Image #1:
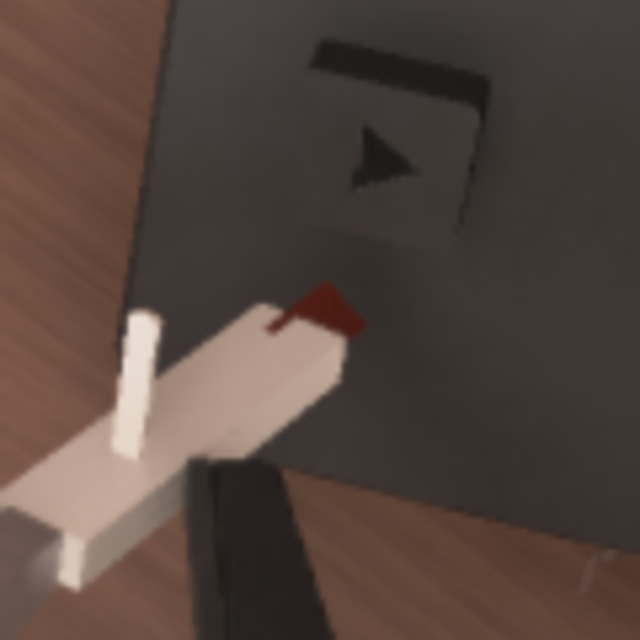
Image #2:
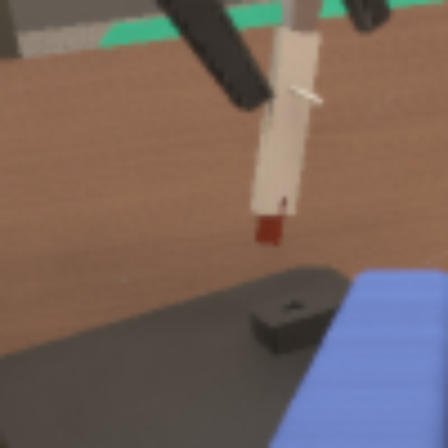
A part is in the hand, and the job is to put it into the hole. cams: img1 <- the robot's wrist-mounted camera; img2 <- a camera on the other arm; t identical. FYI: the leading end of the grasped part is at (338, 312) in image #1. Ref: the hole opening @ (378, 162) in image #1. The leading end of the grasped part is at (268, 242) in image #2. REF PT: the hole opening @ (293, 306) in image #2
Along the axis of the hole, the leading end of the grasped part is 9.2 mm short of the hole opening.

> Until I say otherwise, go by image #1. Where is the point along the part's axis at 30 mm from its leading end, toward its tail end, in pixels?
(84, 506)
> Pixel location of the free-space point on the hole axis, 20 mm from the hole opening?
(325, 302)
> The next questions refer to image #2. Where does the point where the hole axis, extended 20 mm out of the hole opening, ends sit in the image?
(271, 190)
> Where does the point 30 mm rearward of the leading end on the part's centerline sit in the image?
(293, 62)
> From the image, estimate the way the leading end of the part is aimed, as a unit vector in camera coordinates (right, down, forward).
[-0.17, 0.96, 0.22]
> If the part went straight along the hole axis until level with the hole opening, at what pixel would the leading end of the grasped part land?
(278, 294)
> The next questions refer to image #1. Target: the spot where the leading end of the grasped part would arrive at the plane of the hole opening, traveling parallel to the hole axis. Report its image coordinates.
(362, 248)
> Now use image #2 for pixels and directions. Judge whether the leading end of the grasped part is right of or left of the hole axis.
Left
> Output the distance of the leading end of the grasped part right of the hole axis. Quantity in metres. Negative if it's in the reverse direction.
-0.0021
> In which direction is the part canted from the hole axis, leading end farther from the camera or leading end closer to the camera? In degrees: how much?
Closer, 6 deg
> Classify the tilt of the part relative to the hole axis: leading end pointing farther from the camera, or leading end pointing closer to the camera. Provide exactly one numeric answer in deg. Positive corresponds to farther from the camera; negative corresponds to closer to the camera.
-6
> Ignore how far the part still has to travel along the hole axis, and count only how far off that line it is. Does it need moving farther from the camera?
No.
